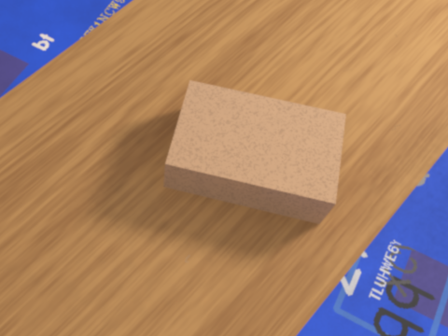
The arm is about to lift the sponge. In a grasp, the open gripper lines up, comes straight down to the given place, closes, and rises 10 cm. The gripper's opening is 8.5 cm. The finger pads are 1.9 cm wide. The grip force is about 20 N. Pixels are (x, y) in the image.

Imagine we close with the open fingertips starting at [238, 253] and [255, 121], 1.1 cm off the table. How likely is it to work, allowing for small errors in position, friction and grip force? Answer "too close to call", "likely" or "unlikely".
unlikely
